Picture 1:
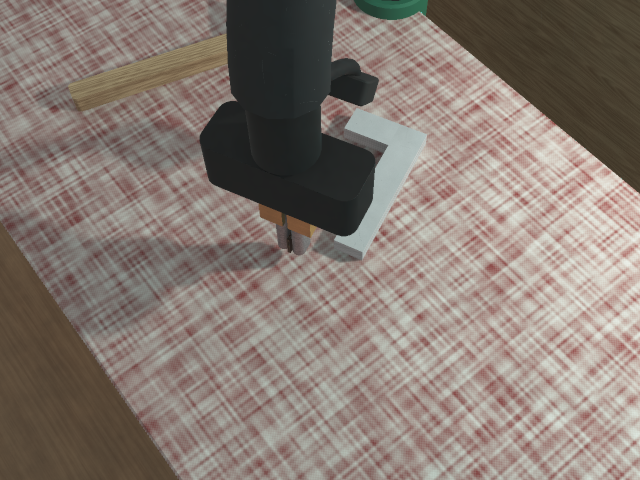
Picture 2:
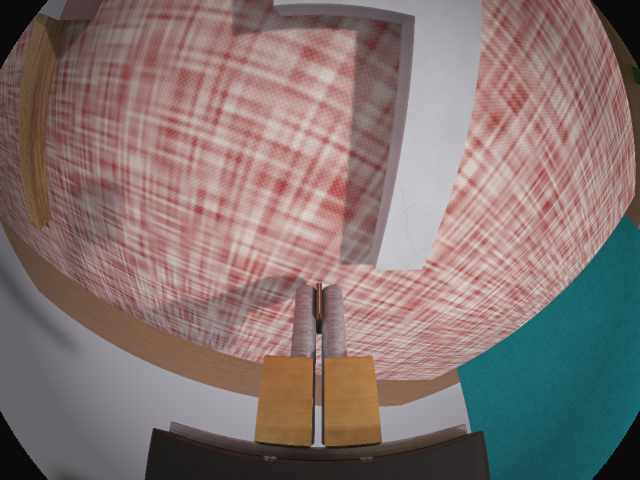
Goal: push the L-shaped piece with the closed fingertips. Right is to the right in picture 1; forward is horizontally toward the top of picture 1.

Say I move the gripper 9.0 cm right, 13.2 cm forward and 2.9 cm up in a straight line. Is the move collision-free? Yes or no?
Yes
